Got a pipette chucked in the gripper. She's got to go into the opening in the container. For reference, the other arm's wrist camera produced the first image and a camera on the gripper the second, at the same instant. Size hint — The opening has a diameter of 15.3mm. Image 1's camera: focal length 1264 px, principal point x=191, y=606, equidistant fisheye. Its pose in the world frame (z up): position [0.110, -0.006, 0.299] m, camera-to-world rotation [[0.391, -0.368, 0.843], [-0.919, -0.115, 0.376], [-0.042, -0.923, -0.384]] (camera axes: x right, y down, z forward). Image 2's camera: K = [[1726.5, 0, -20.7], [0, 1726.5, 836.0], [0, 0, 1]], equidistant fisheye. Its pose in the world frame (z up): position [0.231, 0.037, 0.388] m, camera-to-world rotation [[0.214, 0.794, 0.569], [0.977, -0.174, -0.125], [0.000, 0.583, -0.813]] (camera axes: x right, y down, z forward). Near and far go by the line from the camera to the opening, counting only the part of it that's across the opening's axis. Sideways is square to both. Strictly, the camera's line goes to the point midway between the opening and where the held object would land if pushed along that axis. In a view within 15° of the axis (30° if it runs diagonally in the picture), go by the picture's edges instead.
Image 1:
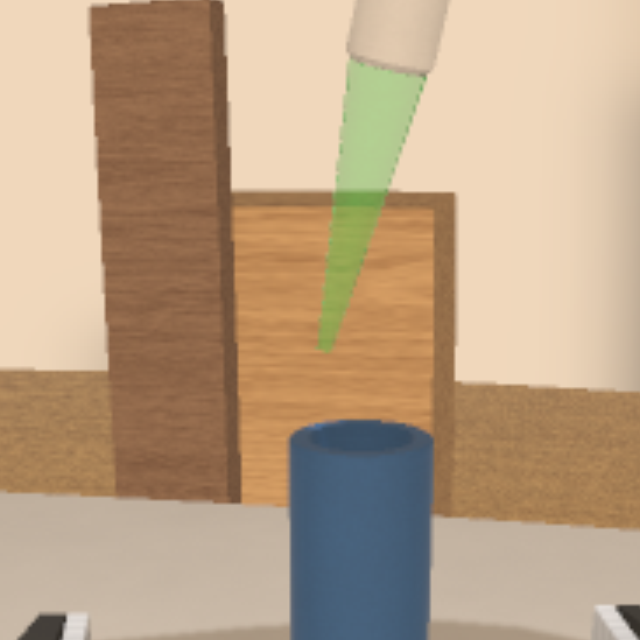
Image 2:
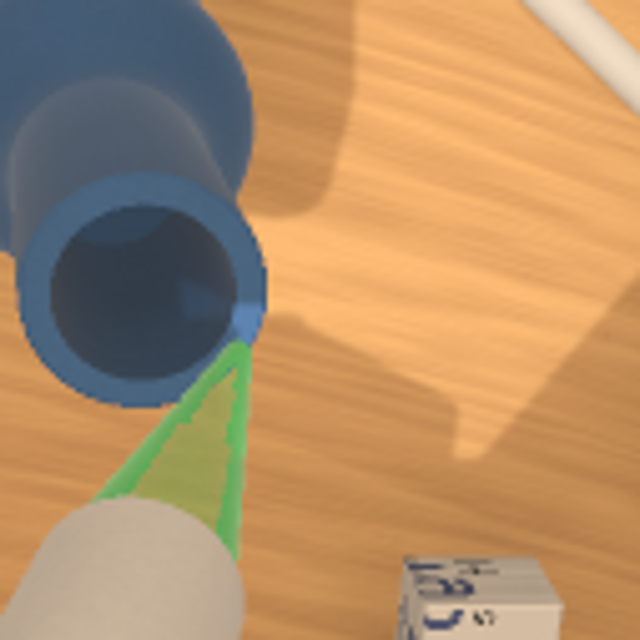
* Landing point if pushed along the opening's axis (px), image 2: x=219, y=305
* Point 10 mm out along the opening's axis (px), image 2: x=154, y=333
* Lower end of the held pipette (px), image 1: x=324, y=349
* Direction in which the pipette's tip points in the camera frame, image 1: [-0.17, 0.84, 0.52]
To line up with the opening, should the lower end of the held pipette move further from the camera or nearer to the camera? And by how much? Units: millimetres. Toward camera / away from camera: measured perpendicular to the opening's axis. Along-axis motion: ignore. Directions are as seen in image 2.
3 mm nearer
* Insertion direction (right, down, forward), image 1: [0.04, 0.92, 0.38]
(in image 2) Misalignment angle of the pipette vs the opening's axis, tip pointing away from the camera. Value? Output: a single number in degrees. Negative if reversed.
5.8
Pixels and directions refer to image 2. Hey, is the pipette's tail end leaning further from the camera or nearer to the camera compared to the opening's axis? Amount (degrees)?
5.8° nearer
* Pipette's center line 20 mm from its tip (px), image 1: x=355, y=215
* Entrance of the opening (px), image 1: x=361, y=436
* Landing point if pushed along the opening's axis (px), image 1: x=325, y=430
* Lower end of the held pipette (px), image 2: x=238, y=353
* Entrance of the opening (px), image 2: x=143, y=294
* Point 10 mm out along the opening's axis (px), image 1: x=360, y=367
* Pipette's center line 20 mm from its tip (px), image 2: x=199, y=449
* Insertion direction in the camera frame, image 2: [0.00, -0.58, 0.81]
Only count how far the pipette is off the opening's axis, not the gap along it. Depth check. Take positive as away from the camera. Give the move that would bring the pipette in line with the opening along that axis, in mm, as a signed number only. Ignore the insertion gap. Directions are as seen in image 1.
-4
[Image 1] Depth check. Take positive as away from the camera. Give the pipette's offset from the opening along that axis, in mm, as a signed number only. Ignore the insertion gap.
+4
